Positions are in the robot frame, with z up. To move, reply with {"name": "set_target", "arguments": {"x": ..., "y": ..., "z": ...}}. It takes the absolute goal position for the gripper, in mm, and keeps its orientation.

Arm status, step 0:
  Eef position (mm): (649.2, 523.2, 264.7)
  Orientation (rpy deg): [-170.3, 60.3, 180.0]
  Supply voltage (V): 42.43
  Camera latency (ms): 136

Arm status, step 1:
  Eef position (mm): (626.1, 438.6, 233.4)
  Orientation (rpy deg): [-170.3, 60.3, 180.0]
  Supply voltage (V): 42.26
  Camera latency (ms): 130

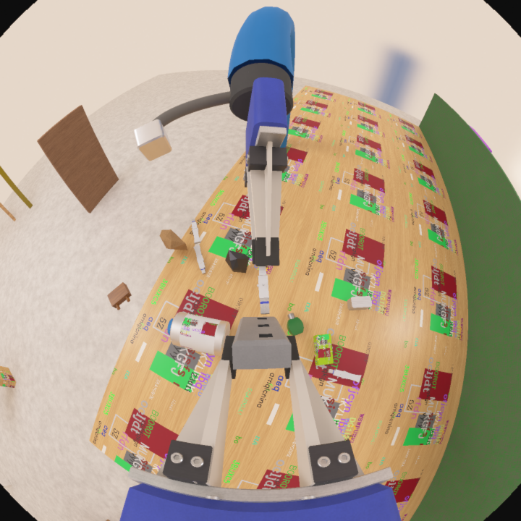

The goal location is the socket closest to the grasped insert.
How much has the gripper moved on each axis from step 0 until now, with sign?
(-23.1, -84.6, -31.3)

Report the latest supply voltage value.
42.26 V

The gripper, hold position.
{"name": "set_target", "arguments": {"x": 626.1, "y": 438.6, "z": 233.4}}
